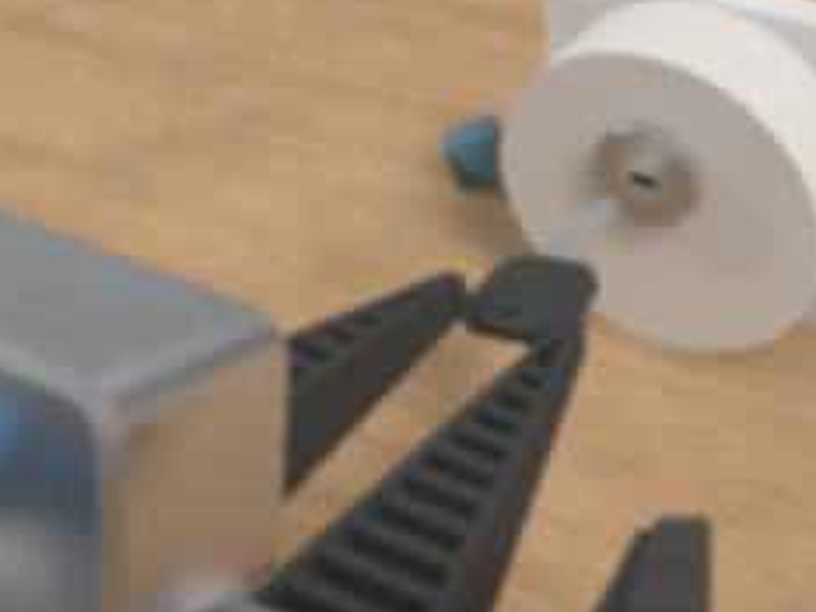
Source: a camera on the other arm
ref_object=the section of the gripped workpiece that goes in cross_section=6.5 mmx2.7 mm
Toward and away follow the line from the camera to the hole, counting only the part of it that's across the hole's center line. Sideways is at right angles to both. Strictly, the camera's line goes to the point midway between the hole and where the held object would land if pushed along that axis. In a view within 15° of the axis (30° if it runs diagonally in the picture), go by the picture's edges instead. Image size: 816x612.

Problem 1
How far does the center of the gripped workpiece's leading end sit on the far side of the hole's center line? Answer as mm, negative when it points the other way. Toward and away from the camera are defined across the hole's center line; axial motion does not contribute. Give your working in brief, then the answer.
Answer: Tip at (615, 203), hole at (643, 180)
Gap along the axis ≈ 7.1 mm
Pushed straight in, it lands at (629, 186)
Its miss has a component of 13.8 px farther from the camera
Scale that way ≈ 3.0 px/mm
Offset = 13.8 / 3.0 = 4.6 mm
Answer: 4.6
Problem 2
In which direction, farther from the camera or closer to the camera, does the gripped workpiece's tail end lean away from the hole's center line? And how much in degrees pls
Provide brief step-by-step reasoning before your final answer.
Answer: Tip at (615, 203)
30 mm back along its center line: (548, 277)
If it were straight, that would be at (548, 279)
The difference has a component of 2.2 px closer to the camera
At about 2.93 px/mm, that's 2.2 / 2.93 = 0.8 mm
Its tail end leans asin(0.8 / 30) = 2° that way, so its tip points farther from the camera
Answer: closer, 2 degrees
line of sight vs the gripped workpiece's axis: 45 degrees
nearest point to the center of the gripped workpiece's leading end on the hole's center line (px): (628, 196)
